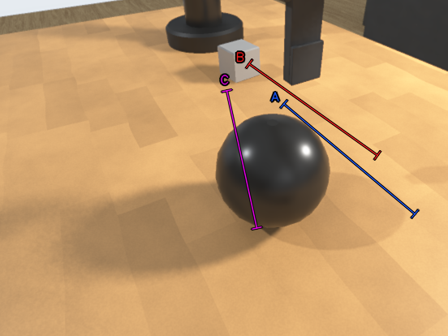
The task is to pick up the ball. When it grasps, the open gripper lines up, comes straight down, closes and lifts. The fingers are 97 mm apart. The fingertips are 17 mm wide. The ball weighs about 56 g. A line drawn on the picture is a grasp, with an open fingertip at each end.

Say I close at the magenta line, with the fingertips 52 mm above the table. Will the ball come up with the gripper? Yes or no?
No
